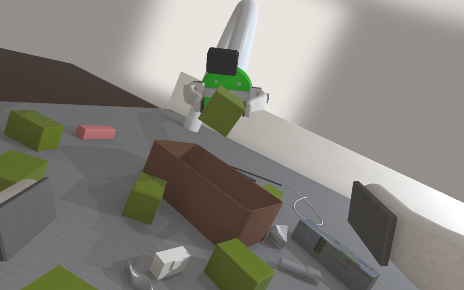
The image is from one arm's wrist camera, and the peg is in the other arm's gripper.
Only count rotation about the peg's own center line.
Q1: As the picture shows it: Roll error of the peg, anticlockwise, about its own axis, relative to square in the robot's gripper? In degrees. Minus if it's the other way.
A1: -29

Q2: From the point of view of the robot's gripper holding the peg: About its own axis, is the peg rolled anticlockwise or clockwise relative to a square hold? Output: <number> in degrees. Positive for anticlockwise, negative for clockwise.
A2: 29

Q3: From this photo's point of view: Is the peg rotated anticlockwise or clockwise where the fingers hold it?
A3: Clockwise

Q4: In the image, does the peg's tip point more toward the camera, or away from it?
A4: Toward
